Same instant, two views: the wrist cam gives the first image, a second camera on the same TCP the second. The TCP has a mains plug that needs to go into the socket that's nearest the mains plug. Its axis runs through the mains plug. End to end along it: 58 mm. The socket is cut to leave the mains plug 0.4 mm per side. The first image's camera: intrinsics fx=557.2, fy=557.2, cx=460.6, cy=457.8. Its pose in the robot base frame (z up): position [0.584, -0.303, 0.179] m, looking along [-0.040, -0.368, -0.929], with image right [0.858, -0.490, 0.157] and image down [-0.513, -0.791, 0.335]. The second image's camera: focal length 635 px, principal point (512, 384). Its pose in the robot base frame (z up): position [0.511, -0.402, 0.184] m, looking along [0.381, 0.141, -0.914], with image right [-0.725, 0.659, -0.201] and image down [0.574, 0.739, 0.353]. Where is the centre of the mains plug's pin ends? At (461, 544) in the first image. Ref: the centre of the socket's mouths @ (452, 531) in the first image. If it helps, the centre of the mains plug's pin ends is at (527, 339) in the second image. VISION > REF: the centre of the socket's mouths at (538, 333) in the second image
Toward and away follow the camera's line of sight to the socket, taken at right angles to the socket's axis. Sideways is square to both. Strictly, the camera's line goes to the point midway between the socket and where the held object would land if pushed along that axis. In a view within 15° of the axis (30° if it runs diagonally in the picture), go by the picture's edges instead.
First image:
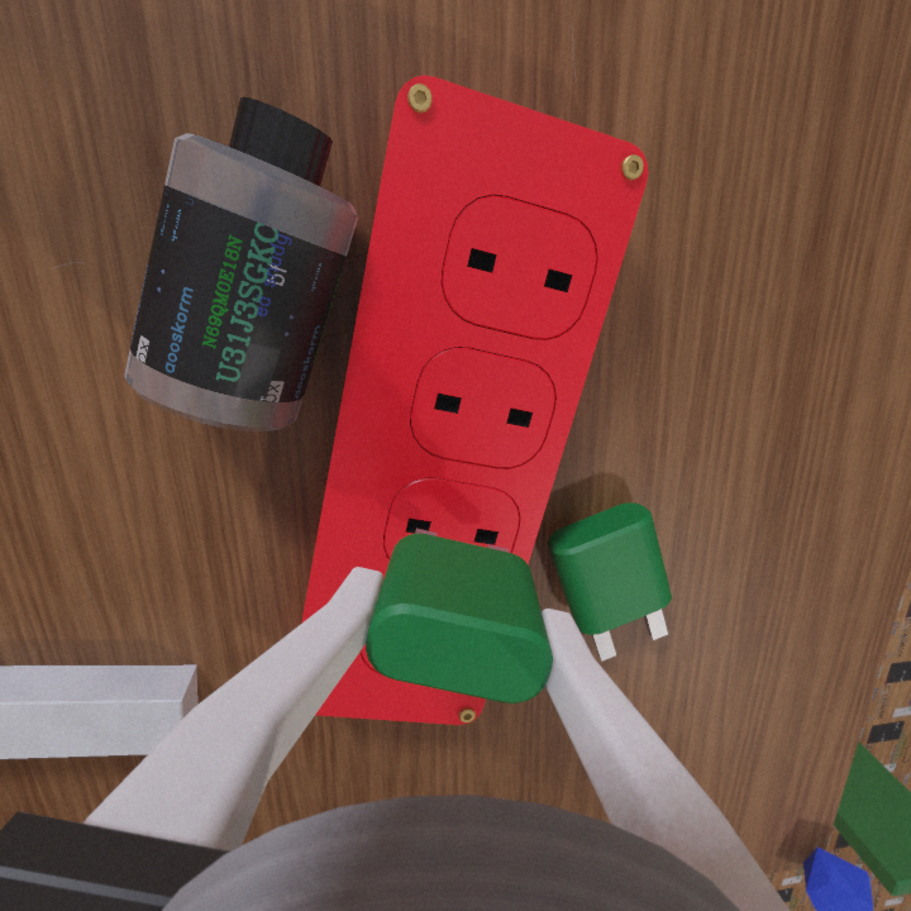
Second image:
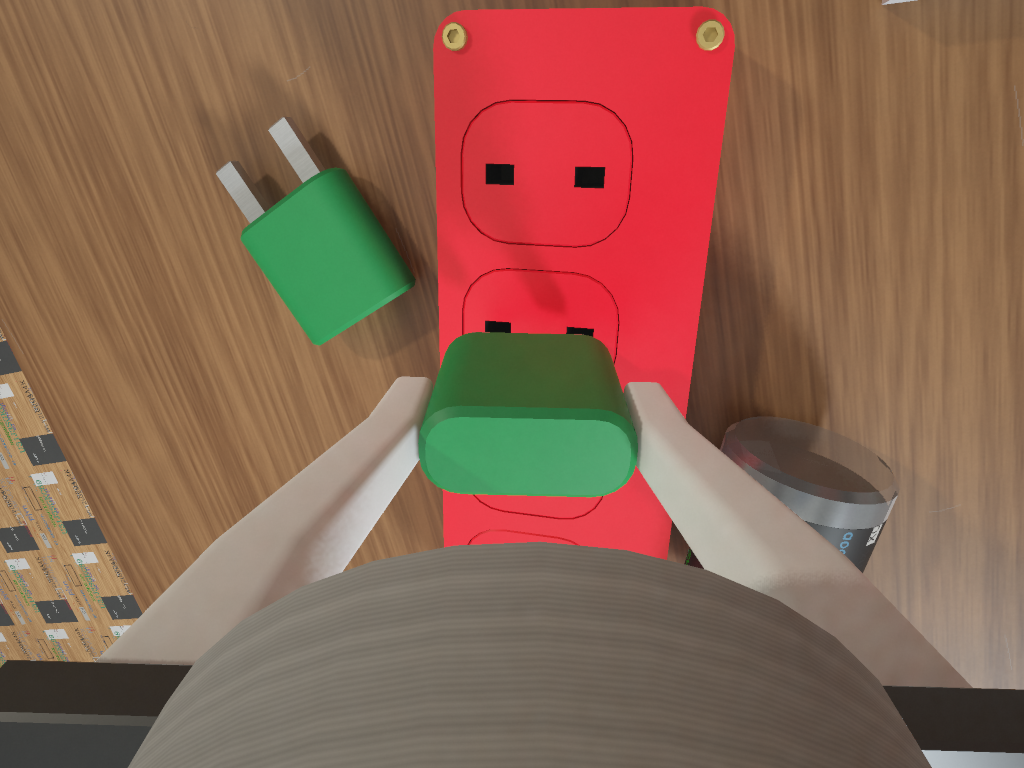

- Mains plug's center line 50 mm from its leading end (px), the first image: (459, 637)
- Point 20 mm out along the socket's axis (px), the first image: (463, 564)
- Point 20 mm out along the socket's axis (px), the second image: (524, 357)
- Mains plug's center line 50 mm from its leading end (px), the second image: (527, 435)
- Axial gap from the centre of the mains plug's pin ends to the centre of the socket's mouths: 7 mm
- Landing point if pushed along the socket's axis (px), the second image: (532, 332)
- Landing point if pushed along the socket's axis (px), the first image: (457, 533)
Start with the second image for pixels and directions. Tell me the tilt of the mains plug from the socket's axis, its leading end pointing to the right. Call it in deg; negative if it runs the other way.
-11
